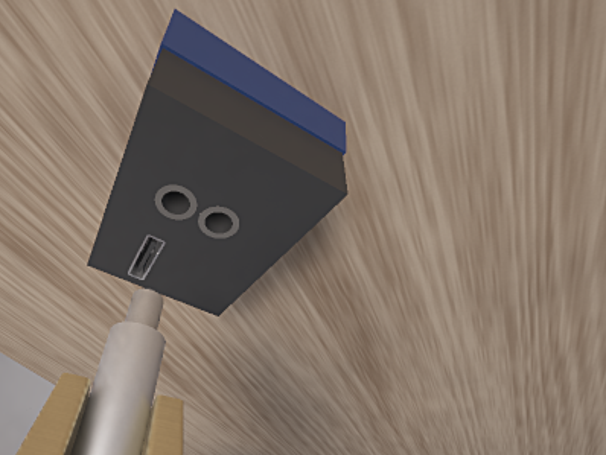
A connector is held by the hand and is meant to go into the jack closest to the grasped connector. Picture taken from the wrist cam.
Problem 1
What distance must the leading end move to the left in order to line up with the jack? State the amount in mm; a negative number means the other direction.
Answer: -0.7
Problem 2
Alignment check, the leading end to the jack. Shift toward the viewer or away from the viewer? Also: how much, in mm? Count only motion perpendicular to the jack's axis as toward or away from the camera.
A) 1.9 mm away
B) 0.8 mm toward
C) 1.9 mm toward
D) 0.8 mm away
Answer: C
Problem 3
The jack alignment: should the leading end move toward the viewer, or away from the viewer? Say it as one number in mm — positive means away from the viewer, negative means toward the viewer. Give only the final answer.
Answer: -1.9
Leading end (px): (149, 295)
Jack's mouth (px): (175, 203)
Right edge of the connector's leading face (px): (159, 297)
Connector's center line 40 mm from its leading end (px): (111, 436)
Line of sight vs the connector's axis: 55°
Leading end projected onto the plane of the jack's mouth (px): (172, 206)
